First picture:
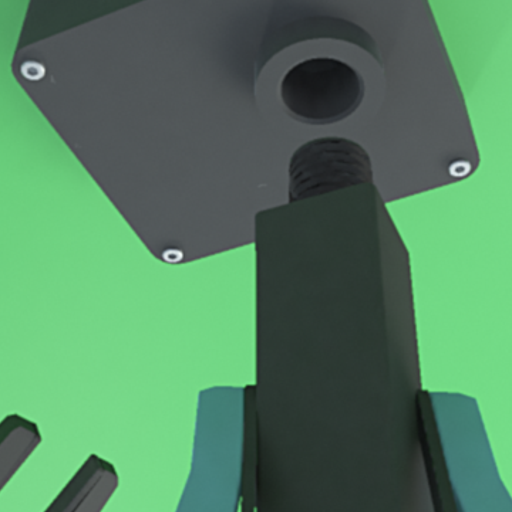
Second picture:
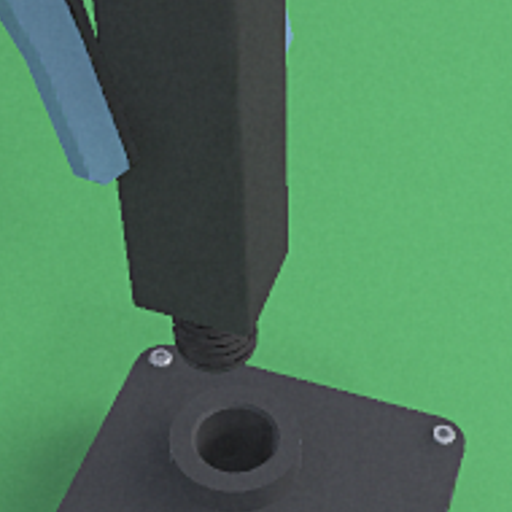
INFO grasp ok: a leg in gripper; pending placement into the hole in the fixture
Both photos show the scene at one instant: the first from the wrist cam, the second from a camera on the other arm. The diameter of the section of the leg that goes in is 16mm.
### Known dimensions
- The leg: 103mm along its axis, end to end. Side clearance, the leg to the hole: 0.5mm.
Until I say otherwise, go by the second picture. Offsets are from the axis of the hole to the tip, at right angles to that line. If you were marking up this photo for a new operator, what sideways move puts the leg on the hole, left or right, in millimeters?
Right, 2.5 mm
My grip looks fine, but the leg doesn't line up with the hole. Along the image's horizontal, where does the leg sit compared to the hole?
To the left of it.
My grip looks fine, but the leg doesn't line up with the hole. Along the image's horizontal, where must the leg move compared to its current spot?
To the right of it.
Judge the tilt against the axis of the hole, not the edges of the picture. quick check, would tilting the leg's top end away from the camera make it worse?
no
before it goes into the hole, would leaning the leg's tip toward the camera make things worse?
no
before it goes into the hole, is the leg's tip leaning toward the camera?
no
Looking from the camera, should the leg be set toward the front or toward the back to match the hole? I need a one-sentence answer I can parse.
It should be set toward the front.
